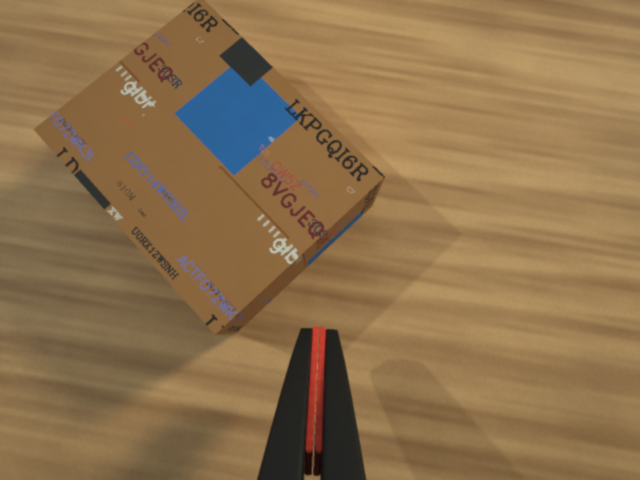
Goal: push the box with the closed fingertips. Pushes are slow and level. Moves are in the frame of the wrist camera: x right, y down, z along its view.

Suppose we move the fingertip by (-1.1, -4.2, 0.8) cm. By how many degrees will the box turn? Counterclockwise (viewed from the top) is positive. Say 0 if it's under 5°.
17

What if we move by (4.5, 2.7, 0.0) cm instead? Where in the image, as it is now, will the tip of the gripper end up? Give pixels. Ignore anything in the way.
(500, 447)

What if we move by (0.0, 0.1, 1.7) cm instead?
(318, 329)
